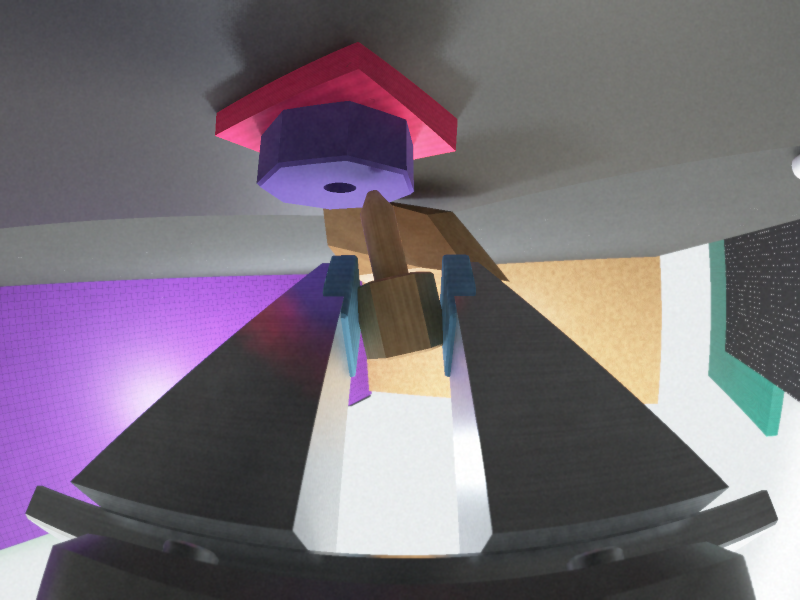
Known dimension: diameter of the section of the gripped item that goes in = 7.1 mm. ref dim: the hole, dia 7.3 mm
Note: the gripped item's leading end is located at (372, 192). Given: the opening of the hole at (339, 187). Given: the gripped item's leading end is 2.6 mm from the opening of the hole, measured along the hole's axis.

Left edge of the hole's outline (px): (323, 187)
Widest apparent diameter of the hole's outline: 33 px
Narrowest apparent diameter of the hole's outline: 10 px
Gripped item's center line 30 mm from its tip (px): (404, 334)
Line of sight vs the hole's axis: 72 deg
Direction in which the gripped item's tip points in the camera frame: [-0.22, -0.97, 0.05]
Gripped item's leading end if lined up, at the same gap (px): (339, 199)
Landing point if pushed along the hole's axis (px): (372, 180)
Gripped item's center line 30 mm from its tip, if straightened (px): (371, 337)

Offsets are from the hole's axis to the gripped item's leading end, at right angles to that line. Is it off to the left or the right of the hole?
right

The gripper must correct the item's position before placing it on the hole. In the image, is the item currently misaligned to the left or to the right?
To the right

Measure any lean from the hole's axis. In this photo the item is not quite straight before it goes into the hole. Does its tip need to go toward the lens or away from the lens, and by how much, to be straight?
Toward the lens, 2°

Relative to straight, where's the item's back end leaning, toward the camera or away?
It's leaning toward the camera.

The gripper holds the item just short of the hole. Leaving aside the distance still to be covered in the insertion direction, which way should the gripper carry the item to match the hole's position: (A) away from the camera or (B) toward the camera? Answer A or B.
A

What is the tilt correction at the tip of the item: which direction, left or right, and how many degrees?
Right, 12°

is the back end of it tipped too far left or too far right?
right
